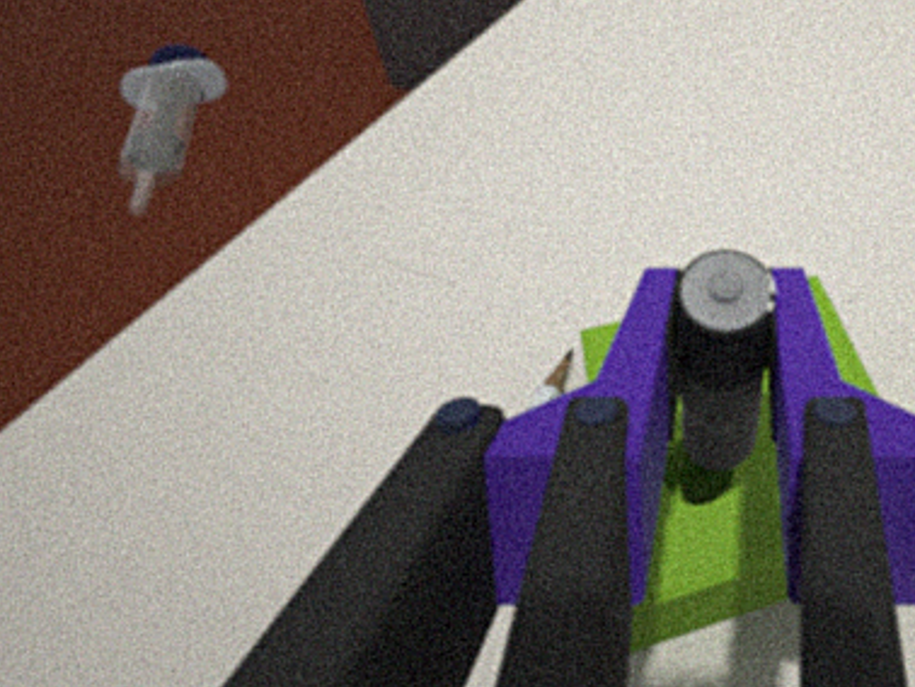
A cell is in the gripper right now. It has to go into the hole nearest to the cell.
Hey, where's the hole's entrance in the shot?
(698, 468)

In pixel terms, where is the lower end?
(719, 432)

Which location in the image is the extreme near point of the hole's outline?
(699, 505)

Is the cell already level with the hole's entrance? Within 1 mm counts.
No

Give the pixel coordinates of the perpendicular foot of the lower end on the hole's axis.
(696, 415)

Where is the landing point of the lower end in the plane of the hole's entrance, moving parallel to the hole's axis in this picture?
(719, 484)

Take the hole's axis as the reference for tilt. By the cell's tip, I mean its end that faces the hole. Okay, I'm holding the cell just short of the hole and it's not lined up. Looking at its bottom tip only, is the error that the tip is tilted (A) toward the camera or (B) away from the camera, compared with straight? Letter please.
B

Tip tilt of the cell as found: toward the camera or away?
As found, the tip is tilted 8° away from the camera.

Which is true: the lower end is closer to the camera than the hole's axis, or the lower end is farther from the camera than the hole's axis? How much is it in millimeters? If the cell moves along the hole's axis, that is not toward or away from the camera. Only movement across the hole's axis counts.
Closer, 3.7 mm

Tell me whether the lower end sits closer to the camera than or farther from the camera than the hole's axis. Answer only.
Closer
